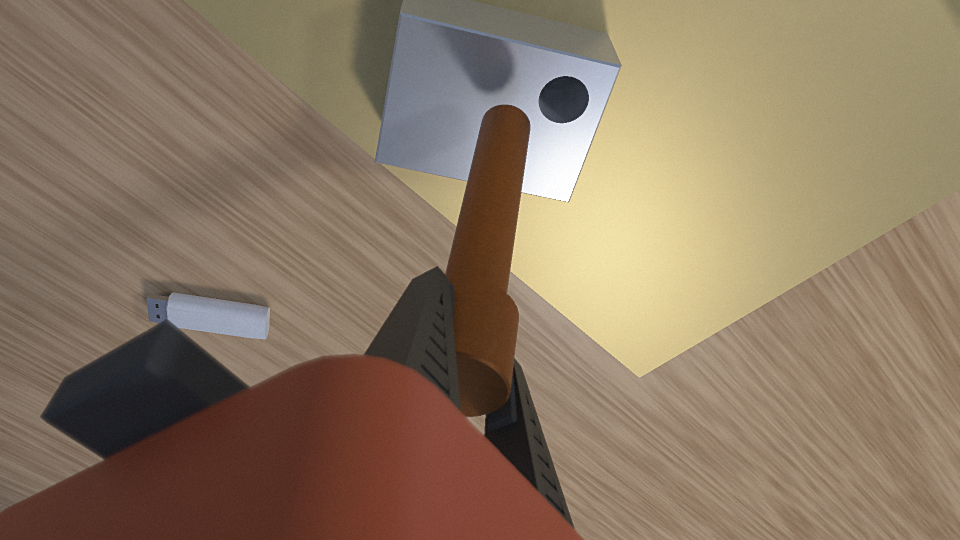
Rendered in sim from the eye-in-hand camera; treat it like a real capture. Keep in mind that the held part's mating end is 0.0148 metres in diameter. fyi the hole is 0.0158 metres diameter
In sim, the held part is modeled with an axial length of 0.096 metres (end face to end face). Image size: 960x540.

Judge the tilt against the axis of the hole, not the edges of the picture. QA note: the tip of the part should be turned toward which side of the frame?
Left
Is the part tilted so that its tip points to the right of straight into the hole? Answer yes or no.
yes
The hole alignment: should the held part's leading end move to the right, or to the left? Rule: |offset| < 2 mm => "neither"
right
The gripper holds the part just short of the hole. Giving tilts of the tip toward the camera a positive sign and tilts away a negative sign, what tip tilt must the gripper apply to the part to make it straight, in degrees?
-4°
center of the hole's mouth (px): (563, 100)
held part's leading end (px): (505, 126)
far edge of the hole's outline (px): (566, 122)
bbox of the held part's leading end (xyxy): [481, 104, 530, 147]
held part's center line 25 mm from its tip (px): (496, 176)
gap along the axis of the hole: 14.6 mm
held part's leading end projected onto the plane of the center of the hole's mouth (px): (504, 105)
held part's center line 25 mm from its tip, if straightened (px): (509, 168)
